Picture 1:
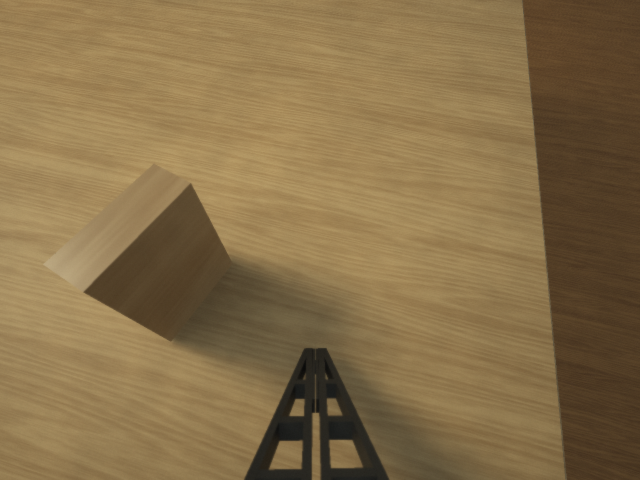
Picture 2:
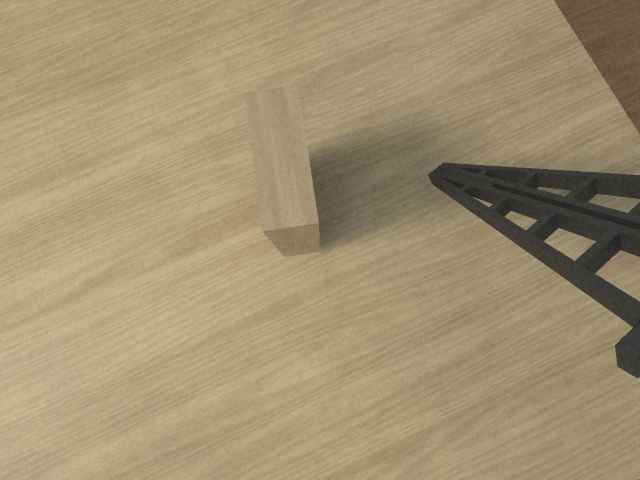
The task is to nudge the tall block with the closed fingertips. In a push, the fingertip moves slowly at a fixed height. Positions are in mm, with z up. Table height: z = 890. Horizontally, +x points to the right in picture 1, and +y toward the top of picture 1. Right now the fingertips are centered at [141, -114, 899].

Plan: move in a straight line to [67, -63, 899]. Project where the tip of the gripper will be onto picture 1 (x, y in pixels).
[193, 266]

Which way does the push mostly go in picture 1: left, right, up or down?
left

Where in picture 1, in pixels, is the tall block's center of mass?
[163, 263]

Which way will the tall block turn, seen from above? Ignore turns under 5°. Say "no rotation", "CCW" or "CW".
CCW

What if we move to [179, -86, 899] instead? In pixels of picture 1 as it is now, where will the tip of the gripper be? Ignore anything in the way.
[383, 304]
